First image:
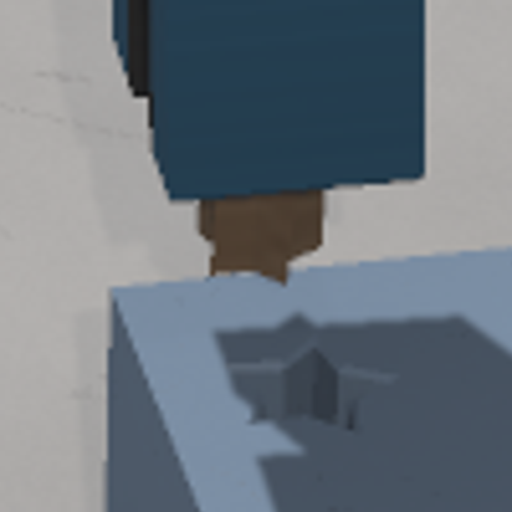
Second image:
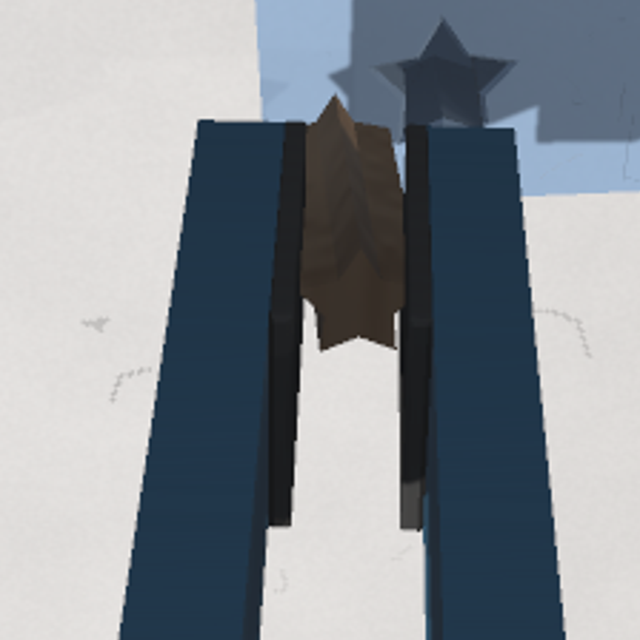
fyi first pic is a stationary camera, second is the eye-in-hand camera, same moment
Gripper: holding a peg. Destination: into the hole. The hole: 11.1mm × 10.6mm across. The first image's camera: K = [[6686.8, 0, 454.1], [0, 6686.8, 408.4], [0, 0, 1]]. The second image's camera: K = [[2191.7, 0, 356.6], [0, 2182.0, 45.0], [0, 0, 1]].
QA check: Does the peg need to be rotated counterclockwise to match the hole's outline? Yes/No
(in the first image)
Yes
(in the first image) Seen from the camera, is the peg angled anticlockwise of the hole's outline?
No
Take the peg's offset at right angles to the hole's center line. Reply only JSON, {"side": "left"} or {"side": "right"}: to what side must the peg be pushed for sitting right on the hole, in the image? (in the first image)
{"side": "right"}
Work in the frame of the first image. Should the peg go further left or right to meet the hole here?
right
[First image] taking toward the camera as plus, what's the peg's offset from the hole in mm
-8.5 mm
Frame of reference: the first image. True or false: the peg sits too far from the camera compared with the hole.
True
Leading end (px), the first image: (255, 250)
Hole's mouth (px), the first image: (309, 386)
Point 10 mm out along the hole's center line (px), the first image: (314, 266)
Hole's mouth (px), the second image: (442, 86)
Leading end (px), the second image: (334, 144)
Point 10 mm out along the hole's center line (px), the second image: (451, 145)
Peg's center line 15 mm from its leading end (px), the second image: (348, 236)
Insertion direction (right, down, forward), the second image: [-0.03, -0.45, 0.89]
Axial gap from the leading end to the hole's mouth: 5.7 mm
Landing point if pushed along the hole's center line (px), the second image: (332, 111)
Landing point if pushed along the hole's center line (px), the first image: (253, 318)
